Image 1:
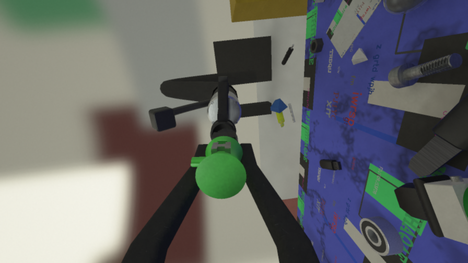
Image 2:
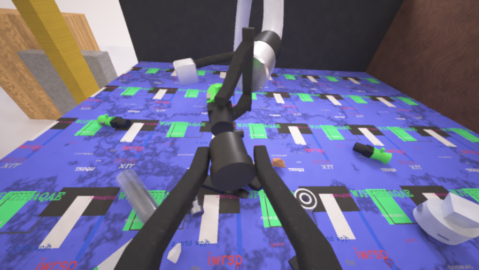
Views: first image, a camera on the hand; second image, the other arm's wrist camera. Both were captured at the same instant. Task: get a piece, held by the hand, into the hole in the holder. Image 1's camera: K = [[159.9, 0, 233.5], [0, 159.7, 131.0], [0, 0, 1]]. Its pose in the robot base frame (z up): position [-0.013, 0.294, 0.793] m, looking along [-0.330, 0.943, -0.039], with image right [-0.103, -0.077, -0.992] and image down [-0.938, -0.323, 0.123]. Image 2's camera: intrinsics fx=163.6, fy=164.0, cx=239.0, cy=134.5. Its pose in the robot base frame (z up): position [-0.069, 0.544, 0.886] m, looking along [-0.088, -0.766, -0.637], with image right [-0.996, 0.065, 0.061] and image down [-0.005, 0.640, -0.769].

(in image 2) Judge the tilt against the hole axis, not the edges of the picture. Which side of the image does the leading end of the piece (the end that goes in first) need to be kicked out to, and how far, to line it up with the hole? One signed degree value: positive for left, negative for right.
-5.2°
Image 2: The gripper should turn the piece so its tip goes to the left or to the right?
So the tip goes to the right.
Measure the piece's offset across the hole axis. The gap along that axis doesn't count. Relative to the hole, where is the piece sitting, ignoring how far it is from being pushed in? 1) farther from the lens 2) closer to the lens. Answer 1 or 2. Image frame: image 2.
1
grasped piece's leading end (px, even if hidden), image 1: (226, 139)
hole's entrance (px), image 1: (223, 134)
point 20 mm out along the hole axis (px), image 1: (222, 138)
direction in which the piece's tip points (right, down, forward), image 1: [0.00, -0.25, 0.97]
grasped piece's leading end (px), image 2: (222, 130)
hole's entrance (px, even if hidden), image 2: (226, 145)
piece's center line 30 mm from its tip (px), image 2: (220, 110)
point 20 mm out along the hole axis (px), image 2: (222, 129)
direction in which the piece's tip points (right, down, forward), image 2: [0.14, 0.69, -0.71]
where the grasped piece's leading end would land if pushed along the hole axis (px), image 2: (226, 148)
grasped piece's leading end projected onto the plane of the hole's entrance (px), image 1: (226, 134)
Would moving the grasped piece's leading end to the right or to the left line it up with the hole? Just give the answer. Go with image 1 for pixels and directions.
left
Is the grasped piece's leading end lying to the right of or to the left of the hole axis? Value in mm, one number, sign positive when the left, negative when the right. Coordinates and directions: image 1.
-3
